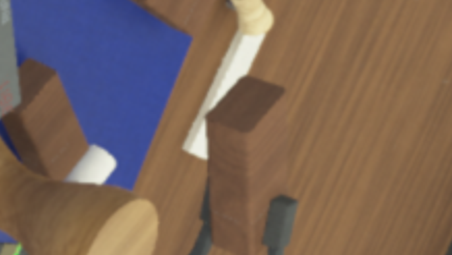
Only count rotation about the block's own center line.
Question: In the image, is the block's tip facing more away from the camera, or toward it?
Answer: toward
